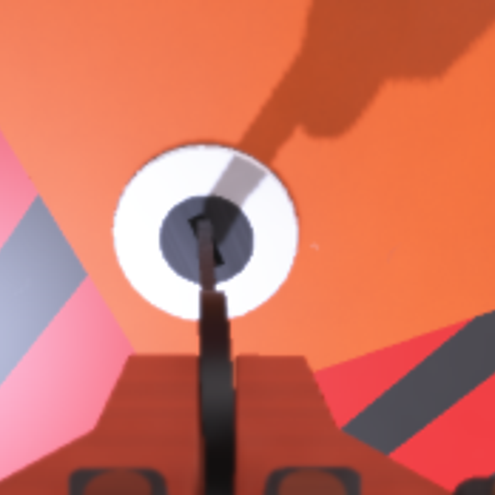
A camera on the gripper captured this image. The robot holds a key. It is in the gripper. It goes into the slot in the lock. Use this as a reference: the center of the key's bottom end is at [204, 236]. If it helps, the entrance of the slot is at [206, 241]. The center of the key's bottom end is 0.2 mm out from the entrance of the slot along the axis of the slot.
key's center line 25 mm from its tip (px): [210, 335]
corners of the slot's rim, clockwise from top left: [187, 219], [202, 213], [225, 263], [210, 269]
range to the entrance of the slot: 11.3 cm
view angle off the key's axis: 26.4 degrees
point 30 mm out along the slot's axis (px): [208, 365]
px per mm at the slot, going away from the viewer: 6.6
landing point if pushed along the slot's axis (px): [204, 236]
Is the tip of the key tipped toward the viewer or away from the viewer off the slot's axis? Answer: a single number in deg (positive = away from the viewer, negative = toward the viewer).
-0.1
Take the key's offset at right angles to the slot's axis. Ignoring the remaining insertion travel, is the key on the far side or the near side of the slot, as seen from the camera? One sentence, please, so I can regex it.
It is on the near side.
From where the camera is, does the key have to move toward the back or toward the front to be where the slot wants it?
back
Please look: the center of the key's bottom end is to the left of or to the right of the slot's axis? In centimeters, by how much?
0.04 cm left
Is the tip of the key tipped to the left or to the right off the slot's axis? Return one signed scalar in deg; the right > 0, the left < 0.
-1.4
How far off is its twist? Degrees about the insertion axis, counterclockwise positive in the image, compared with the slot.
-22.7
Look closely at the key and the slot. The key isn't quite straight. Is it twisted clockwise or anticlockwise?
clockwise
